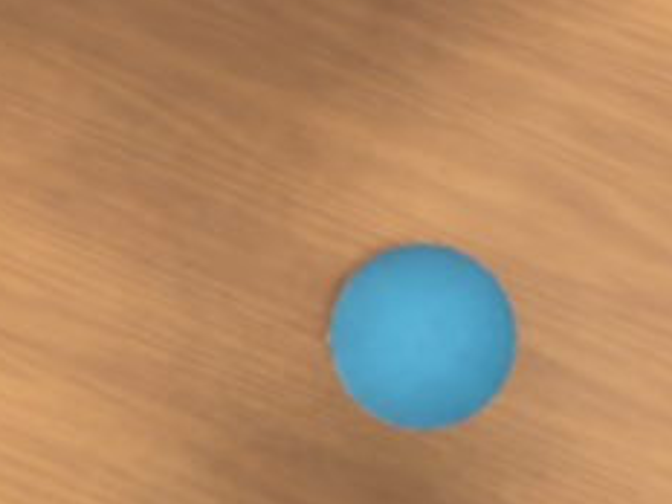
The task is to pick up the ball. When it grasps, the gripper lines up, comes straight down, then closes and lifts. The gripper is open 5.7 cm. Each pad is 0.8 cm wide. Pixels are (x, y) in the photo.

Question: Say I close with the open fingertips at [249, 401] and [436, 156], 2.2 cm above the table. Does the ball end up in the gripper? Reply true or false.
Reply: false
